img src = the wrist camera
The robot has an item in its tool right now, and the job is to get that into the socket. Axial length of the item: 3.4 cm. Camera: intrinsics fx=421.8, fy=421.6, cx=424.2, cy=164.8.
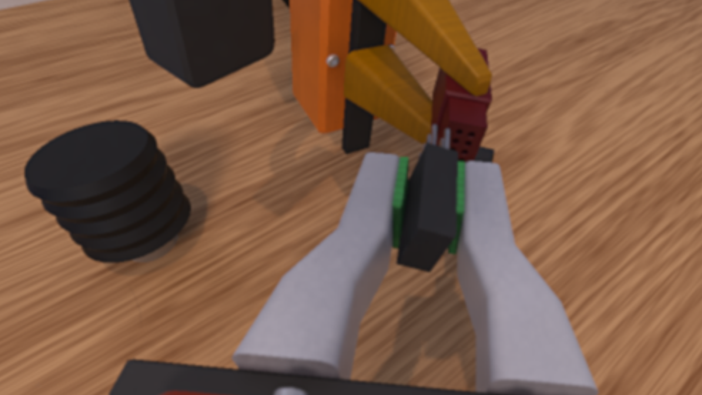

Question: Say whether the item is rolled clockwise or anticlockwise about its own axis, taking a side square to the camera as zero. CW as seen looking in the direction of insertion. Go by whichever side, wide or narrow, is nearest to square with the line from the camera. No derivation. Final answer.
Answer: clockwise
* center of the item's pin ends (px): (433, 142)
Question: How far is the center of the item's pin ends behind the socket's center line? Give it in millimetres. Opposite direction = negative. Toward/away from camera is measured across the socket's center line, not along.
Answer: -5.4
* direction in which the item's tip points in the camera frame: [0.07, -0.70, 0.71]
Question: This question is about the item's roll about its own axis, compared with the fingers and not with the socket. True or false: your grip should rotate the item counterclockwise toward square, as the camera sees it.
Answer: True
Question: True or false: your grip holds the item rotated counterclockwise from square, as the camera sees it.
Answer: False
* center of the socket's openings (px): (460, 147)
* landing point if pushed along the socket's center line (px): (434, 132)
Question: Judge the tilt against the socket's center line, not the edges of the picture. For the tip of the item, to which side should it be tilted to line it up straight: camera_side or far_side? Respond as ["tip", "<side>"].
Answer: ["tip", "camera_side"]
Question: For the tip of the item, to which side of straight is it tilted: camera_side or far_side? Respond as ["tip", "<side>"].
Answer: ["tip", "far_side"]
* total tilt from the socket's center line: 2°
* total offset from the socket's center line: 9.0 mm
